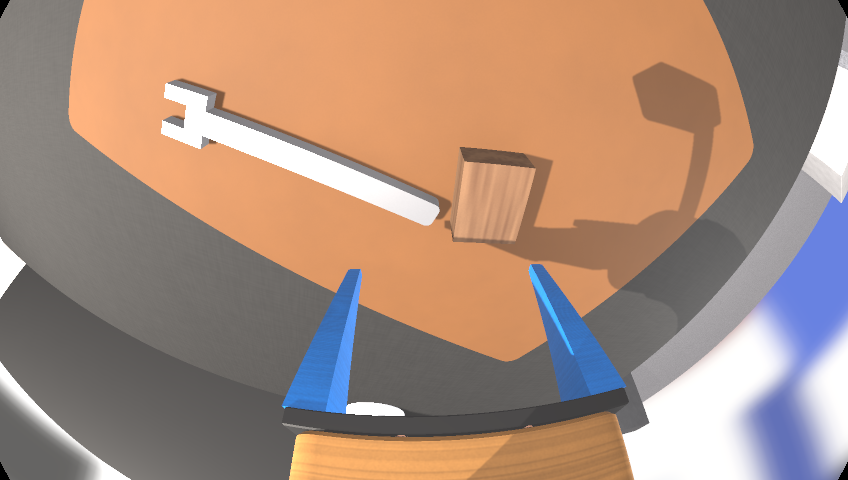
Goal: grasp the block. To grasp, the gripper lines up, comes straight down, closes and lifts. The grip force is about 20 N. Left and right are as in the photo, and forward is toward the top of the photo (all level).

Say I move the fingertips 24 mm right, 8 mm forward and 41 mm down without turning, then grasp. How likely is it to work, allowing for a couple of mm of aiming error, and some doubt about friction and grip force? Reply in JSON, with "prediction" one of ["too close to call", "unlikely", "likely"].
{"prediction": "likely"}

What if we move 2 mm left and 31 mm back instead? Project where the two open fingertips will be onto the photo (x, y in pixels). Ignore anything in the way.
(365, 313) and (511, 309)

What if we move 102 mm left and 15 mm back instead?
(202, 286) and (316, 291)

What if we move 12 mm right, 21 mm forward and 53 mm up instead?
(367, 349) and (618, 330)

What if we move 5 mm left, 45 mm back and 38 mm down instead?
(371, 280) and (490, 277)

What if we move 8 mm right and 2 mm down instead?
(378, 269) and (543, 264)

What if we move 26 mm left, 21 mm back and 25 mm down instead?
(327, 268) and (463, 265)

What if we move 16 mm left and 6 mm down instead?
(329, 263) and (493, 259)
